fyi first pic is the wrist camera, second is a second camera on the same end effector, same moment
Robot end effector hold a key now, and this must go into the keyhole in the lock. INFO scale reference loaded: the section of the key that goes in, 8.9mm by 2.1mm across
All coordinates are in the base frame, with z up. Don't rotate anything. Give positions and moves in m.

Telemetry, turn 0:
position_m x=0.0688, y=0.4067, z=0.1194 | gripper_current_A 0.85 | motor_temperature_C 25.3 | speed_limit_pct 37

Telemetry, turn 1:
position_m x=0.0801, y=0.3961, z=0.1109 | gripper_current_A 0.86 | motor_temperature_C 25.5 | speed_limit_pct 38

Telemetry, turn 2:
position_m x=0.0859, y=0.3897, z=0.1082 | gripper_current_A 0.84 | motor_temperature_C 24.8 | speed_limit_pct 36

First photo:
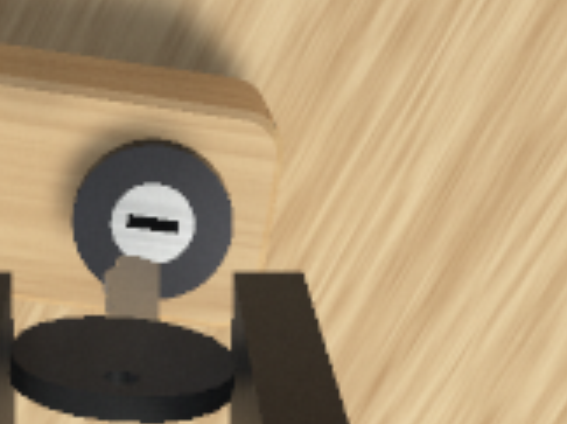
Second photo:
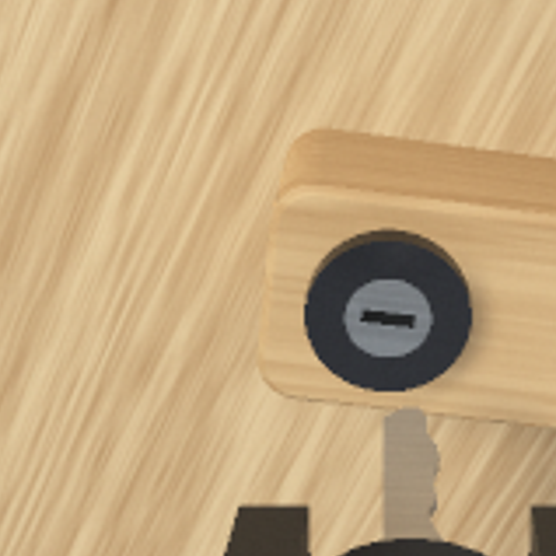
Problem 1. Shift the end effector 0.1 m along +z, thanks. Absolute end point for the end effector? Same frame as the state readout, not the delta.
x=0.0859, y=0.3897, z=0.2082
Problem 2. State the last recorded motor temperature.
24.8 C
